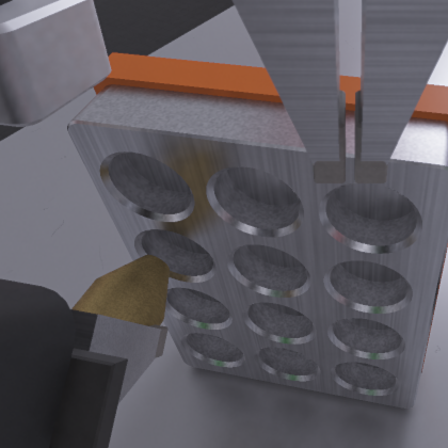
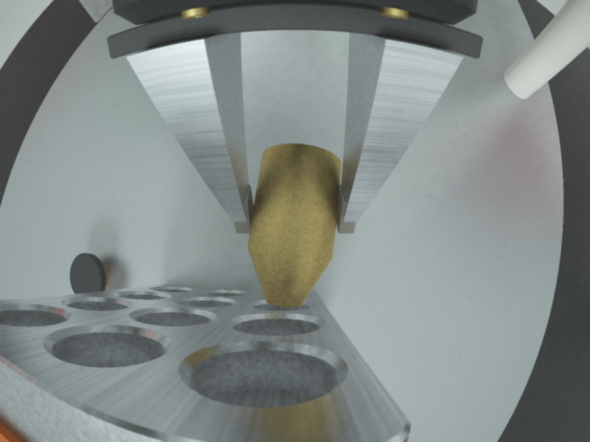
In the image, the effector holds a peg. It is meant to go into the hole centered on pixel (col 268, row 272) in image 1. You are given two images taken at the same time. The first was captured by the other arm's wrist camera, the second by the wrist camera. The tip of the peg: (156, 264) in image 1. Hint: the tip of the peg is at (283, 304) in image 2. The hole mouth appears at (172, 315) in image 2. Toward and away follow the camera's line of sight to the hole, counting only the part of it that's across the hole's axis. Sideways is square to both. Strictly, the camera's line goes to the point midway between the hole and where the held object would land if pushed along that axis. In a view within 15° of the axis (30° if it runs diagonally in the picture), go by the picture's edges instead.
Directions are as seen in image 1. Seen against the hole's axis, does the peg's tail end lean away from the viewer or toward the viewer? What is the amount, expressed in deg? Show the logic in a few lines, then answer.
Tip at (156, 264)
20 mm back along its center line: (125, 306)
If it were straight, that would be at (130, 308)
The difference has a component of 1.5 px away from the viewer
At about 1.16 px/mm, that's 1.5 / 1.16 = 1.3 mm
Its tail end leans asin(1.3 / 20) = 4° that way, so its tip points toward the viewer
Answer: Away, 4°
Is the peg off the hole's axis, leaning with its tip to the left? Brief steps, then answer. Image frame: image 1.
Tip at (156, 264)
20 mm back along its center line: (125, 306)
If it were straight, that would be at (130, 308)
The difference has a component of 5.9 px to the left
At about 2.78 px/mm, that's 5.9 / 2.78 = 2.1 mm
Its tail end leans asin(2.1 / 20) = 6° that way, so its tip points to the right
Answer: No
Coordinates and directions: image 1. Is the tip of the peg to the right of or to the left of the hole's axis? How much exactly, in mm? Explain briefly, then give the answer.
Tip at (156, 264), hole at (268, 272)
Gap along the axis ≈ 7.8 mm
Pushed straight in, it lands at (165, 248)
Its miss has a component of 103.3 px to the left
Scale that way ≈ 2.47 px/mm
Offset = 103.3 / 2.47 = 41.8 mm
Answer: Left, 41.8 mm
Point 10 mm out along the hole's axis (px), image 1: (260, 293)
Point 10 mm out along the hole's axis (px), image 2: (172, 290)
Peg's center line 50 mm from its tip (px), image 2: (301, 164)
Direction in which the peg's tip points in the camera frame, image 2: [-0.12, 0.98, -0.17]
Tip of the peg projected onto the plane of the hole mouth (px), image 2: (283, 326)
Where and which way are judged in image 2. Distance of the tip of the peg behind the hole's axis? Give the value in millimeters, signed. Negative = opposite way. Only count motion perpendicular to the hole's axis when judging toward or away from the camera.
-16.9
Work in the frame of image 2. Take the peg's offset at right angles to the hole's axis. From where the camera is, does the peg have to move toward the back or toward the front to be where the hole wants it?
back
